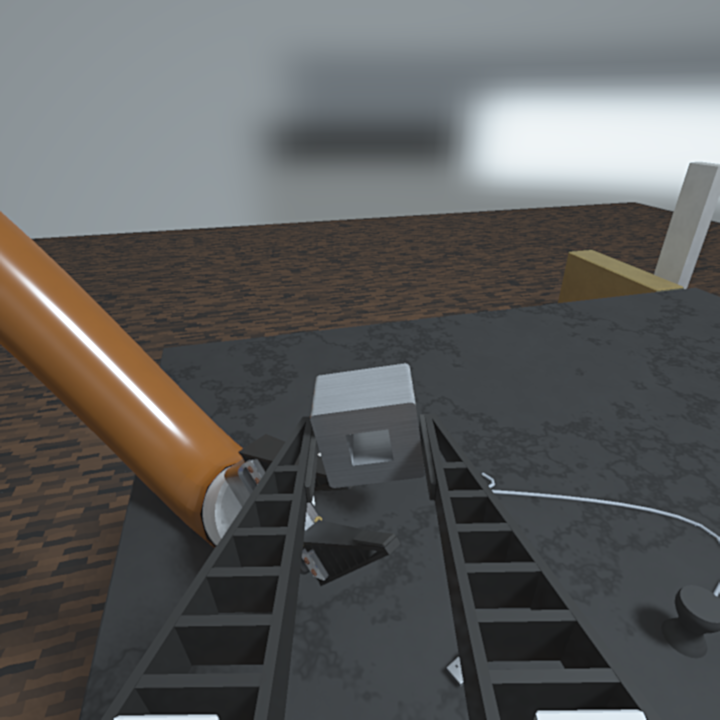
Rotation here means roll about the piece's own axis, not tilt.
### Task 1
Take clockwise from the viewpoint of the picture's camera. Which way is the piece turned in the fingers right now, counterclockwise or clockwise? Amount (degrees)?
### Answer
counterclockwise, 8 degrees
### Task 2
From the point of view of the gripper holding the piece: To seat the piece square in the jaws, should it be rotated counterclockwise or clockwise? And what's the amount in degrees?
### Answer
clockwise, 8 degrees
